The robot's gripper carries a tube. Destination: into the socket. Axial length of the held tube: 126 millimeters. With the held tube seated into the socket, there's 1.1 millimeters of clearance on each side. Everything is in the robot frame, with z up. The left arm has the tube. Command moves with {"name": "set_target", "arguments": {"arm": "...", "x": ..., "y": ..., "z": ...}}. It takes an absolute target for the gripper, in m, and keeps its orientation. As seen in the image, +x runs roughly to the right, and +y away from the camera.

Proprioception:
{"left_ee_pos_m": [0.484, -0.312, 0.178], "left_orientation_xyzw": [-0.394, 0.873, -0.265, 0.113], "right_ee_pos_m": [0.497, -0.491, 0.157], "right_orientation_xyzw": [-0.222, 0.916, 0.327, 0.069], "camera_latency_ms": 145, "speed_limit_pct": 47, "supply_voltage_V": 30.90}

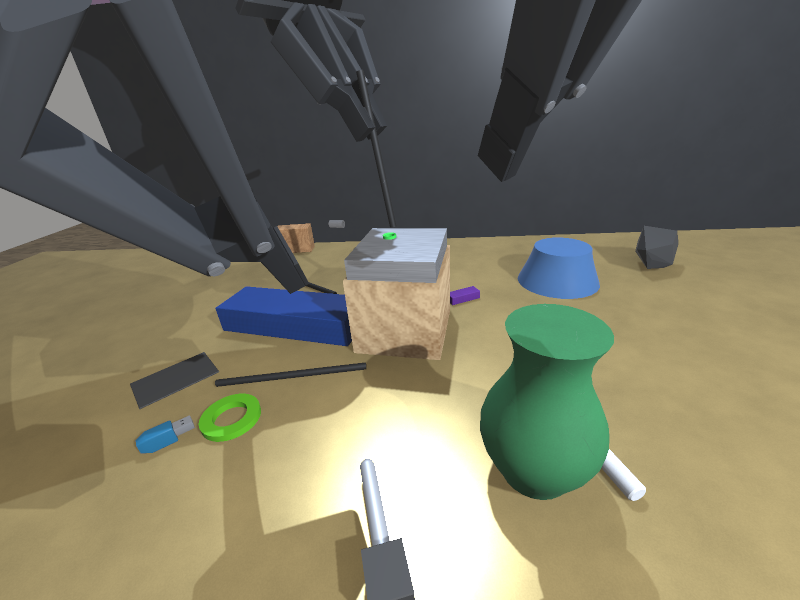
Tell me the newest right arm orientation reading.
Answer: [-0.222, 0.916, 0.327, 0.069]
